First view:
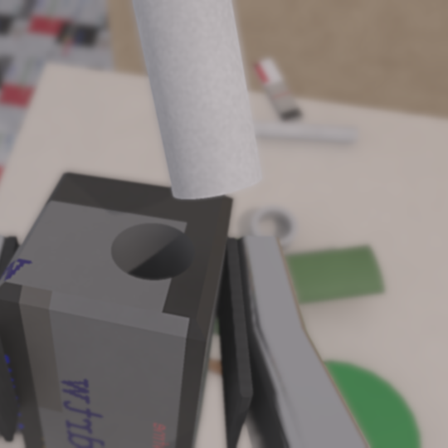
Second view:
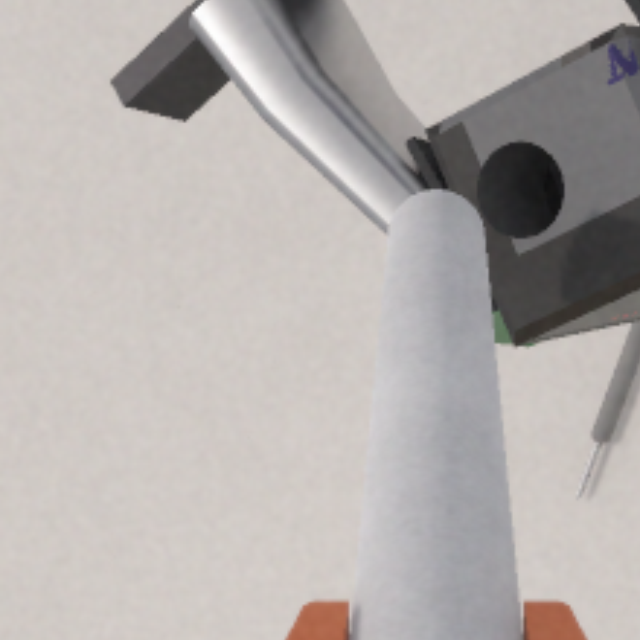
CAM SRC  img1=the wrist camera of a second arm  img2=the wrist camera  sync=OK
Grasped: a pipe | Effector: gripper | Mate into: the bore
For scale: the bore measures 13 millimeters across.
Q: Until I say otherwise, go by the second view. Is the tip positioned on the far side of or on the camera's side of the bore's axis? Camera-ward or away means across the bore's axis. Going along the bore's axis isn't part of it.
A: Far side
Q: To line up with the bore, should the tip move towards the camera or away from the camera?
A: Towards
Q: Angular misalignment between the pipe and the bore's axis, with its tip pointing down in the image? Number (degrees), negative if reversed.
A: -13
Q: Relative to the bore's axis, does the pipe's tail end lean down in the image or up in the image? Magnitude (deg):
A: 13° down
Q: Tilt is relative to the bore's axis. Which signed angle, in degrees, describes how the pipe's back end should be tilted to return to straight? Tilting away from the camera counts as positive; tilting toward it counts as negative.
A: +26°
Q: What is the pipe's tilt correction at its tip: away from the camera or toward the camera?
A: The tip needs 26° toward the camera.
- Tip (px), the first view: (217, 186)
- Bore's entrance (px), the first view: (152, 250)
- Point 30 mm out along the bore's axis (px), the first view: (159, 69)
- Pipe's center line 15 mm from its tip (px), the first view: (196, 79)
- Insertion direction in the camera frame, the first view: [0.02, 0.76, 0.65]
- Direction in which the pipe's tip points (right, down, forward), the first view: [0.23, 0.95, 0.22]
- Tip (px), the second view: (436, 237)
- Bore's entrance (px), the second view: (520, 190)
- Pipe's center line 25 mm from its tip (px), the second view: (436, 288)
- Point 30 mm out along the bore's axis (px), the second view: (416, 195)
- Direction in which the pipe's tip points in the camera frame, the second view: [0.00, -0.34, 0.94]
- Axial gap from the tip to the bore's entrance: 12.0 mm
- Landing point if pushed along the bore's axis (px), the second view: (476, 233)
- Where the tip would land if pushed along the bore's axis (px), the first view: (209, 248)
